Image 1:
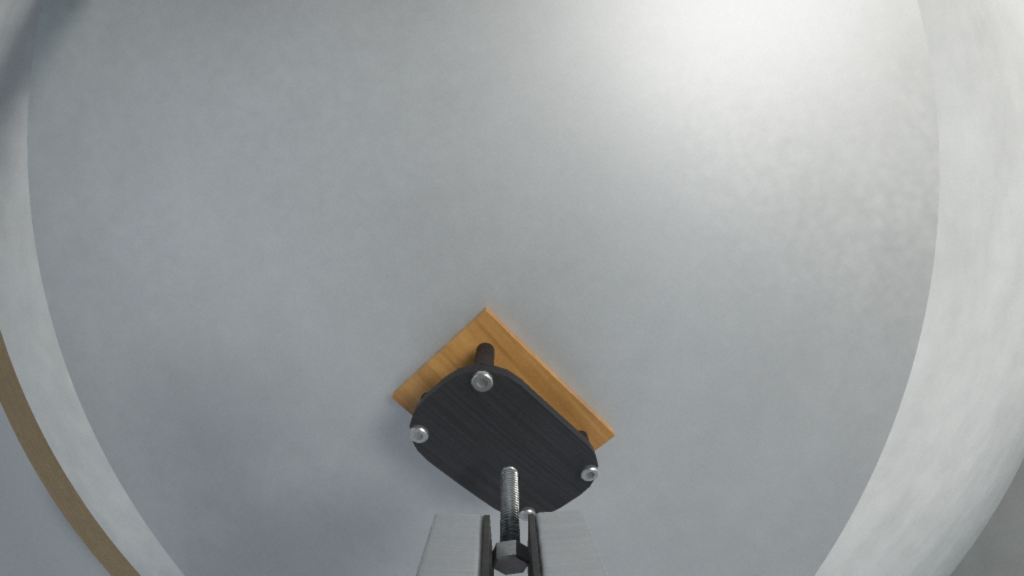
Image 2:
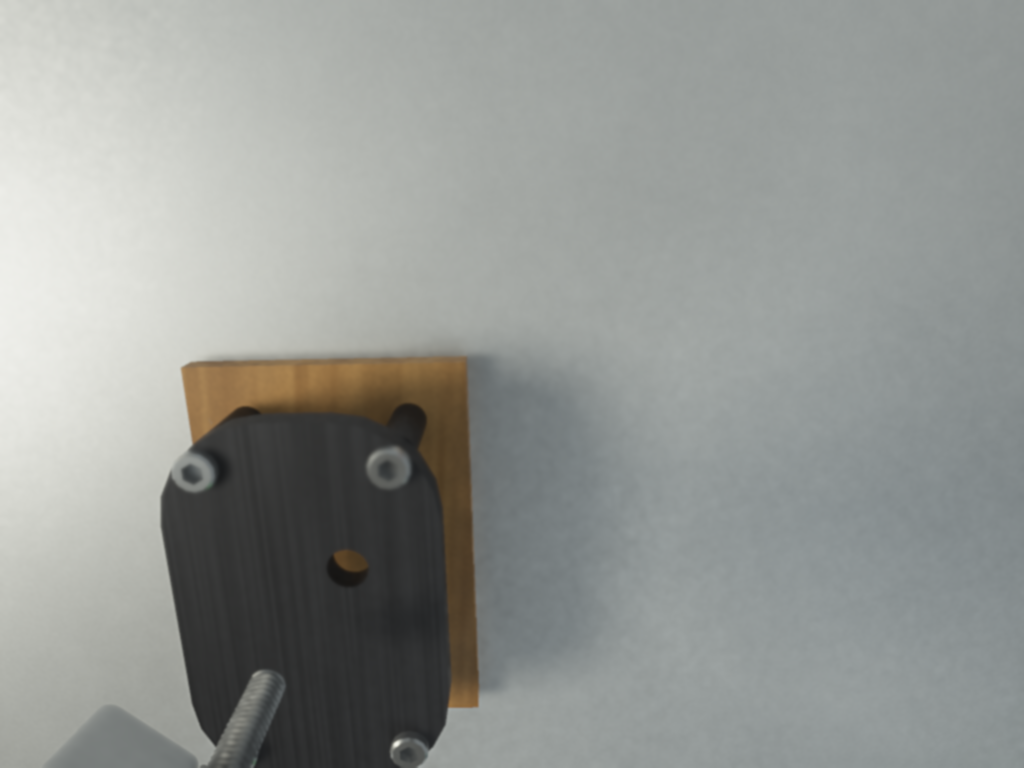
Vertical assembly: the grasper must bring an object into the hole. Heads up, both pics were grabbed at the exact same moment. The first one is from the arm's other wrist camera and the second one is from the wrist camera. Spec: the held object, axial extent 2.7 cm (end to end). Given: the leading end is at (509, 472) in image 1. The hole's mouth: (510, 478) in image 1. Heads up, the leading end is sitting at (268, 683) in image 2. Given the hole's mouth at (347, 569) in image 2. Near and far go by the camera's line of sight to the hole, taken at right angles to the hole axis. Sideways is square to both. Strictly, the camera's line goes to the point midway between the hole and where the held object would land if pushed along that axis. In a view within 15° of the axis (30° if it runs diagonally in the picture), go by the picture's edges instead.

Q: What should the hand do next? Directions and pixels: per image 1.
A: Move the object 11.2 mm away from the viewer. Then guide it straight in.
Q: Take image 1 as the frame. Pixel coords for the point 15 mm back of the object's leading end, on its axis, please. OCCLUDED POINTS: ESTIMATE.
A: (509, 519)
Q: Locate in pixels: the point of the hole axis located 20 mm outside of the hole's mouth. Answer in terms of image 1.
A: (511, 534)
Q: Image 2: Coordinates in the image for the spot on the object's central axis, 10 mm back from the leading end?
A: (235, 753)
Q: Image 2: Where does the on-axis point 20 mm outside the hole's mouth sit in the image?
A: (301, 680)
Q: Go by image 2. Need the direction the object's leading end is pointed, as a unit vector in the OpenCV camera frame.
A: [-0.01, -0.29, 0.96]
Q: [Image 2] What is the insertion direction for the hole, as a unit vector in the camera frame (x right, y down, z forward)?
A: [0.00, -0.28, 0.96]
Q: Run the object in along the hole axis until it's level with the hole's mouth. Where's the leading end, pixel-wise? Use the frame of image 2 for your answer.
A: (294, 629)
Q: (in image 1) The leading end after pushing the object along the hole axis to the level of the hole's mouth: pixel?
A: (508, 446)
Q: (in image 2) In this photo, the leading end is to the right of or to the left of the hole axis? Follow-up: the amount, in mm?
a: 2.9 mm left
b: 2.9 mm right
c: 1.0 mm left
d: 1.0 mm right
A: a
